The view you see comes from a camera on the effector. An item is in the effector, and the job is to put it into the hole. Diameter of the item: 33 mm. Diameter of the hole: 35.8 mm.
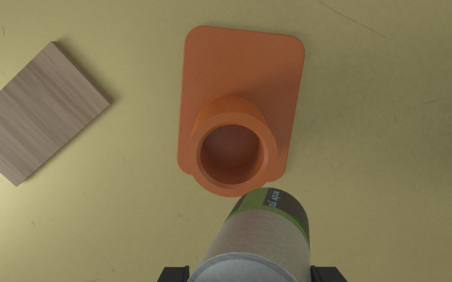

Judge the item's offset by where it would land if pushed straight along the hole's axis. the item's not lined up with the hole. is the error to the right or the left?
to the right
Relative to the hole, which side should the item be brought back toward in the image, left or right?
Left
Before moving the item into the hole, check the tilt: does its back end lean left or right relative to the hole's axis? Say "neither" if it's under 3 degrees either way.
Left
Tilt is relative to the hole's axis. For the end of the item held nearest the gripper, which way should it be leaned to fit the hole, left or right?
right
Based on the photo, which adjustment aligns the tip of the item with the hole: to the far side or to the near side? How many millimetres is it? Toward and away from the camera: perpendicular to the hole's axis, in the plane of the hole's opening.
Near side, 15.2 mm
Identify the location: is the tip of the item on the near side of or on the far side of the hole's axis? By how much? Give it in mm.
Far side, 15.2 mm
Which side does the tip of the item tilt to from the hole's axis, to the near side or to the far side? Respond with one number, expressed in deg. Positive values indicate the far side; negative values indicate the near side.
12
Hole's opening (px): [232, 156]
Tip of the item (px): [268, 224]
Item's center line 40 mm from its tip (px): [255, 273]
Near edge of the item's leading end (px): [264, 187]
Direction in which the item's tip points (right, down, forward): [0.22, -0.13, 0.97]
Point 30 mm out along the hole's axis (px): [234, 178]
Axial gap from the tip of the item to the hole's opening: 49.3 mm
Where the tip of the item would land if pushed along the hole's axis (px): [257, 177]
